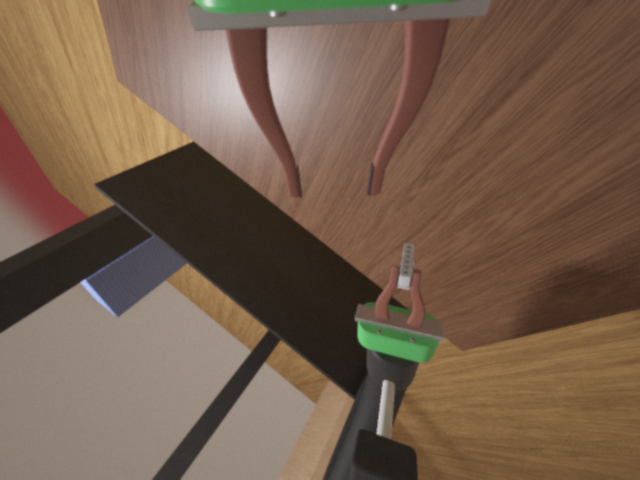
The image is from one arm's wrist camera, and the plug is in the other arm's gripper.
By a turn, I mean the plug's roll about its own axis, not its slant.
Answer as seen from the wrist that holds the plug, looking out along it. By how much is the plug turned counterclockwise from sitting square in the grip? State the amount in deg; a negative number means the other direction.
0

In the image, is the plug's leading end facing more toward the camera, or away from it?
Toward
